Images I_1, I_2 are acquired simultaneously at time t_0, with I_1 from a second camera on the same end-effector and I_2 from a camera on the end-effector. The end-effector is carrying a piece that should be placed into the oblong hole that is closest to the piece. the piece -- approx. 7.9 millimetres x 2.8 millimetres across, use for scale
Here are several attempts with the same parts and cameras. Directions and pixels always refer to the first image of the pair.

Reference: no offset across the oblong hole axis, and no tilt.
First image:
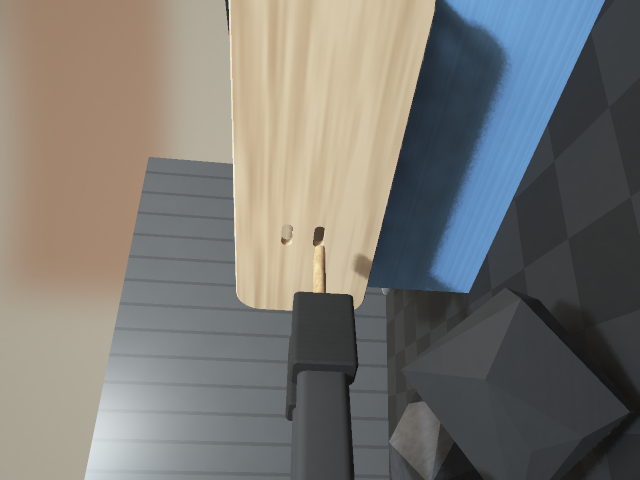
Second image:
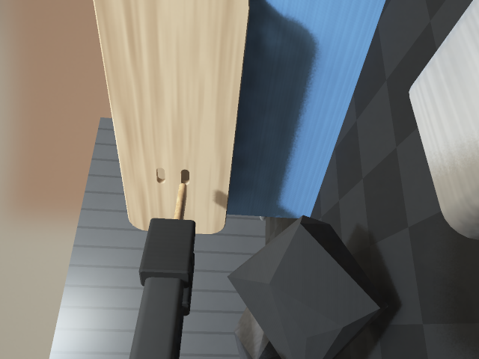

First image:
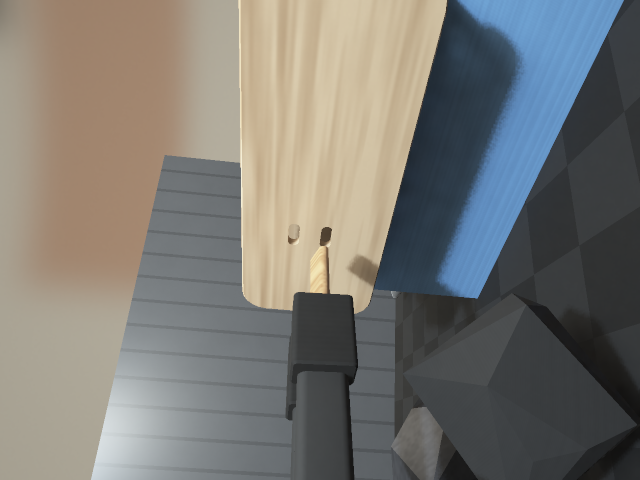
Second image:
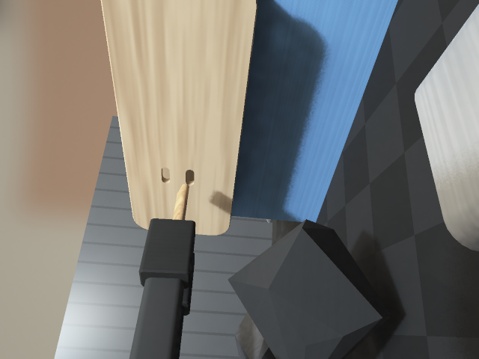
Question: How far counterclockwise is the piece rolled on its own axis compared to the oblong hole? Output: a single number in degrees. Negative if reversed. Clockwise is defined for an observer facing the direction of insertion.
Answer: -21.7
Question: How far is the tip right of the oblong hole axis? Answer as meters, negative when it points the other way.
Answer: -0.0017
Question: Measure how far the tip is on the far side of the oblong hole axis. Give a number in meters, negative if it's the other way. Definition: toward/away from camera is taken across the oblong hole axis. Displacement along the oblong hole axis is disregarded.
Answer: +0.0006
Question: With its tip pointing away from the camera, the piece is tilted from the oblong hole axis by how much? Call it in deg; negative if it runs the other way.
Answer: -0.1
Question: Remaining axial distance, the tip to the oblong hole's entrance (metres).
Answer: 0.0069 m

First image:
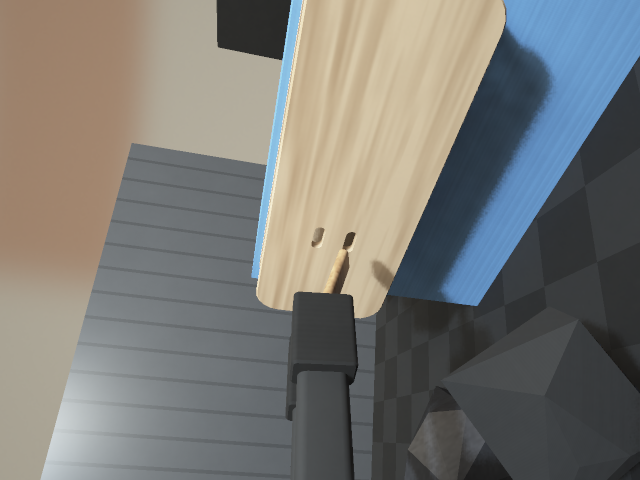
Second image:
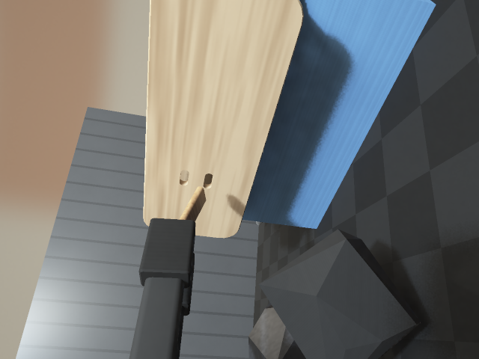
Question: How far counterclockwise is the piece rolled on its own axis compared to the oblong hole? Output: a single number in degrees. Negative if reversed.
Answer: +16.9
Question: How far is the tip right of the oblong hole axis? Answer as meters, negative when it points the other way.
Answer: -0.0019
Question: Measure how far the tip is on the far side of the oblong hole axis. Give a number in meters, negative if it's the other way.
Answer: -0.0008
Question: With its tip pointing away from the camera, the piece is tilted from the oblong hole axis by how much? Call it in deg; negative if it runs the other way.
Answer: +3.3
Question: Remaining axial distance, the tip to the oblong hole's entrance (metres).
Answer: 0.0080 m
